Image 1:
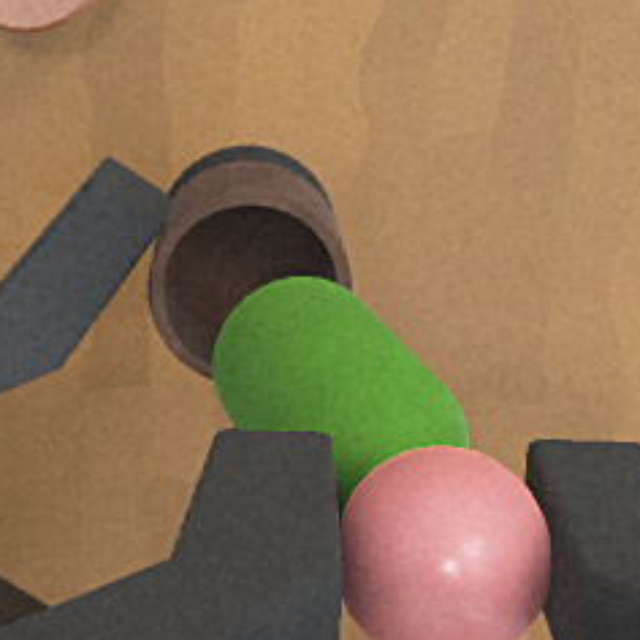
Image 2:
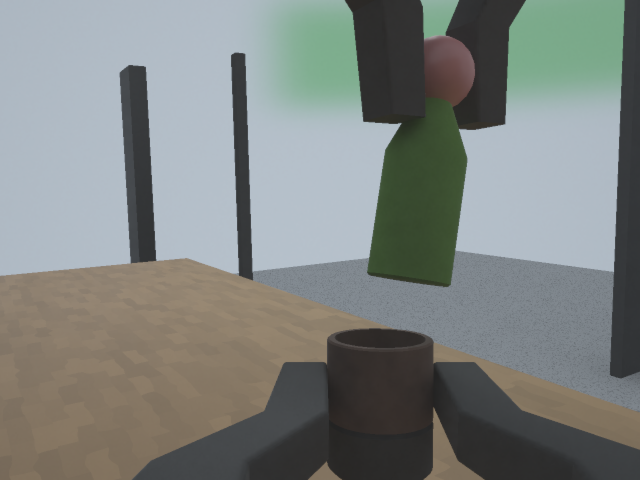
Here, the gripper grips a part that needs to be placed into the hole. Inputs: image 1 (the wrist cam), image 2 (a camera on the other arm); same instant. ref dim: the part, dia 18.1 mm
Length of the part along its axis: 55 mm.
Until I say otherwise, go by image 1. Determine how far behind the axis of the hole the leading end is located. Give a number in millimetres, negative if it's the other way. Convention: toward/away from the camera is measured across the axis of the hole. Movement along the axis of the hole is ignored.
4
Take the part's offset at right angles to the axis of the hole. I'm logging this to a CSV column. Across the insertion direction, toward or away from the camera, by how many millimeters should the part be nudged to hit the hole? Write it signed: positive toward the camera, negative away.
4
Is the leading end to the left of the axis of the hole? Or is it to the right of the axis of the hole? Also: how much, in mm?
Right, 4 mm
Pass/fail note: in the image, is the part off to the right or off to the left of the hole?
Off to the right
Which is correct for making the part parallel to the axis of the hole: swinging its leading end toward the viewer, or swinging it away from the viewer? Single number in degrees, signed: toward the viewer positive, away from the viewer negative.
-1
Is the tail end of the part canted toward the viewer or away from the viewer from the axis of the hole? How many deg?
Away, 1 degree
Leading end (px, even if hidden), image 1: (296, 358)
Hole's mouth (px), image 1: (250, 290)
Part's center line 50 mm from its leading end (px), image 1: (457, 576)
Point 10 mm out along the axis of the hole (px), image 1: (251, 316)
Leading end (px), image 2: (407, 280)
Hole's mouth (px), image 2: (379, 337)
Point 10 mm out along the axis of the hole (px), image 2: (379, 292)
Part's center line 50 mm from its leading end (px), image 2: (439, 59)
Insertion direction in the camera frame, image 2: [0.00, 1.00, 0.03]
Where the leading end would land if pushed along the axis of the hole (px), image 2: (407, 338)
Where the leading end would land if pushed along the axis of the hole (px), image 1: (291, 322)
